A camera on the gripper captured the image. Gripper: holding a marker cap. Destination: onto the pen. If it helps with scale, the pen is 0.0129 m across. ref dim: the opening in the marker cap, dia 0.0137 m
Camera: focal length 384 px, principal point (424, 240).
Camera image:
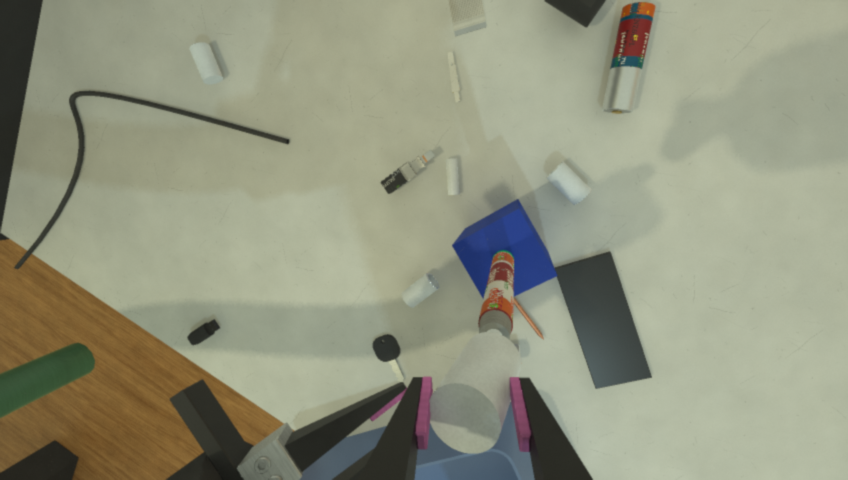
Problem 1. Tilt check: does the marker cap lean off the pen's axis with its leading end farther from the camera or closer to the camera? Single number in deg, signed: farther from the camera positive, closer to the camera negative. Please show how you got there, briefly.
Leading end at (492, 358)
30 mm back along its center line: (464, 416)
If it were straight, that would be at (484, 422)
The difference has a component of 0.5 px closer to the camera
At about 3.8 px/mm, that's 0.5 / 3.8 = 0.1 mm
Its back end leans asin(0.1 / 30) = 0° that way
So: 0
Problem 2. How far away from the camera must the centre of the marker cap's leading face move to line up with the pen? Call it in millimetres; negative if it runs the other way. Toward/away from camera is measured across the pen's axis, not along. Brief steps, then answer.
Leading end at (492, 358), pen at (492, 345)
Gap along the axis ≈ 21.8 mm
Pushed straight on, it lands at (495, 329)
Its miss has a component of 16.5 px closer to the camera
Scale that way ≈ 2.57 px/mm
Offset = 16.5 / 2.57 = 6.4 mm
So: 6.4
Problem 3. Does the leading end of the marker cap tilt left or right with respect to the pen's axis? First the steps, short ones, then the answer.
Leading end at (492, 358)
30 mm back along its center line: (464, 416)
If it were straight, that would be at (484, 422)
The difference has a component of 21.3 px left
At about 4.4 px/mm, that's 21.3 / 4.4 = 4.8 mm
Its back end leans asin(4.8 / 30) = 9° that way, so its leading end points right
So: Right
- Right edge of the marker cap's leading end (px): (521, 366)
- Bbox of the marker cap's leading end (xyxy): [464, 331, 521, 385]
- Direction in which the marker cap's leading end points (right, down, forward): [0.38, -0.16, 0.91]
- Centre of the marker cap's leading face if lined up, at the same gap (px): (488, 377)
